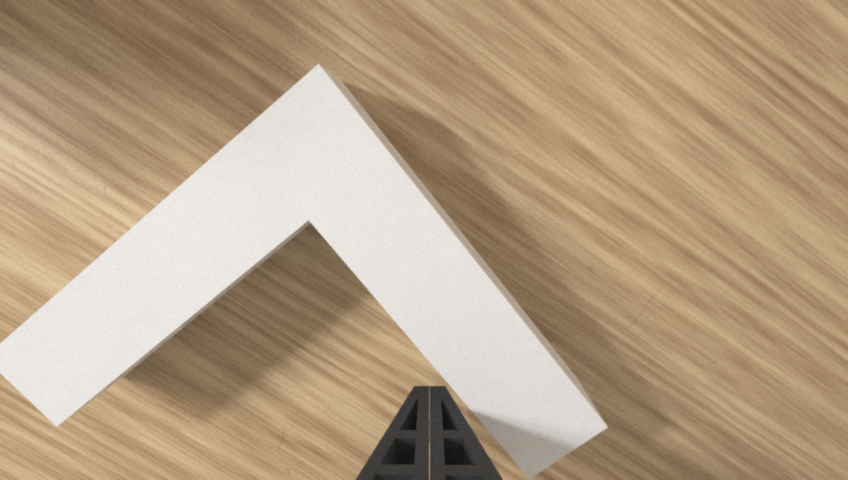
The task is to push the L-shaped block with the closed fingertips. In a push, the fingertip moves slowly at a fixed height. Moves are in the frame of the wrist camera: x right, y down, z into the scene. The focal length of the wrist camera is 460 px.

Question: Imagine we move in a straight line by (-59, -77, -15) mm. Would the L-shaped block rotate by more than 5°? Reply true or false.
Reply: false

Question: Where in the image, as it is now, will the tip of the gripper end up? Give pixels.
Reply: (209, 139)

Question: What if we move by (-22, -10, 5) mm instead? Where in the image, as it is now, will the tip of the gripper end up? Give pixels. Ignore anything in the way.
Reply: (359, 372)
